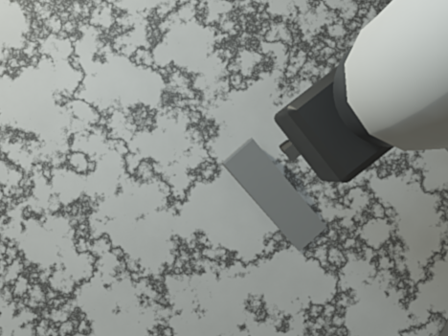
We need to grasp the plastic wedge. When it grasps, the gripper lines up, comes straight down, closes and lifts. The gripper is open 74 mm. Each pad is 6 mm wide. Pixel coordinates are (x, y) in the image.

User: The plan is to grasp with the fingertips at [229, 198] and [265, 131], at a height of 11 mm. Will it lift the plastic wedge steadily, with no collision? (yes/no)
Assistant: yes
